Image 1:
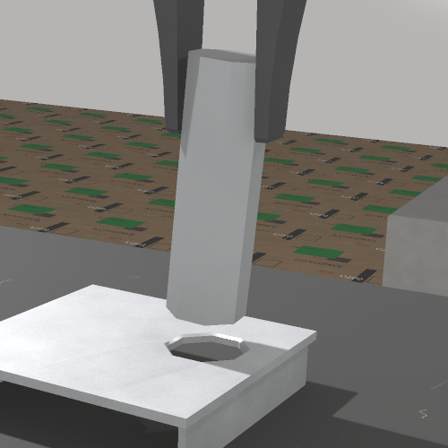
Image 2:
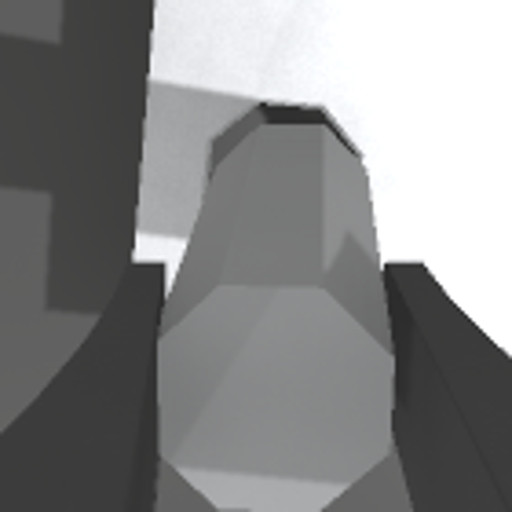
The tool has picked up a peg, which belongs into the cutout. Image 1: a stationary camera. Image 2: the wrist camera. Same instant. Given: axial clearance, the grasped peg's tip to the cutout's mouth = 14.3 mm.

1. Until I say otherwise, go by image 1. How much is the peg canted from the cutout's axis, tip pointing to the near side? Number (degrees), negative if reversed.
-3
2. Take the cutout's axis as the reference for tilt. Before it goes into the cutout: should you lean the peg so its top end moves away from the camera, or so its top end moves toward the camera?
away
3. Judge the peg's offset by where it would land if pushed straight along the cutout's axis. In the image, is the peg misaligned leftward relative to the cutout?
Yes
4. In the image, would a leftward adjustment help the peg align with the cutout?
No
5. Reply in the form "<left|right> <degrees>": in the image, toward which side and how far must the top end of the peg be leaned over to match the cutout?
left 4
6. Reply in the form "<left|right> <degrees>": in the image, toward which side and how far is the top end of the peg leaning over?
right 4
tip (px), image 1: [205, 310]
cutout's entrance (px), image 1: [207, 346]
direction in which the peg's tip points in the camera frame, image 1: [-0.11, 0.94, 0.33]
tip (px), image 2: [290, 198]
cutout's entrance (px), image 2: [281, 178]
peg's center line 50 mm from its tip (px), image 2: [282, 279]
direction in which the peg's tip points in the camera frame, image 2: [0.08, -0.33, 0.94]
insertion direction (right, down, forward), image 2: [0.00, -0.35, 0.94]
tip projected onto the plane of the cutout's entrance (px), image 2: [286, 179]
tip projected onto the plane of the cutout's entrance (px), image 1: [204, 346]
